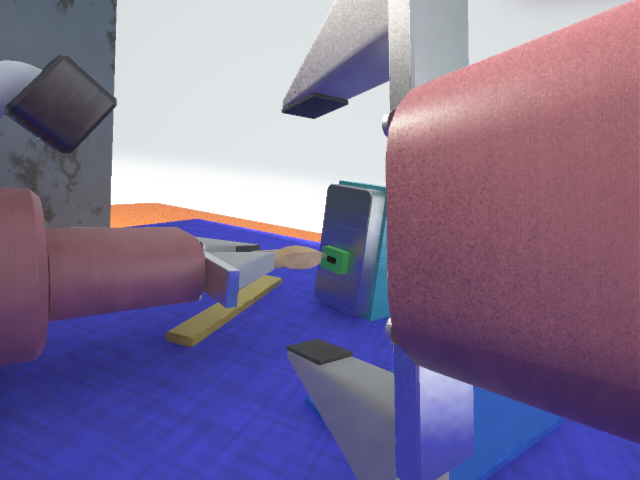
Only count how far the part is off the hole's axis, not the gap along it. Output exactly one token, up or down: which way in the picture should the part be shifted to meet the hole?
down

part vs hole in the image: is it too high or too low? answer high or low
high

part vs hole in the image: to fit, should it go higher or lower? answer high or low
low
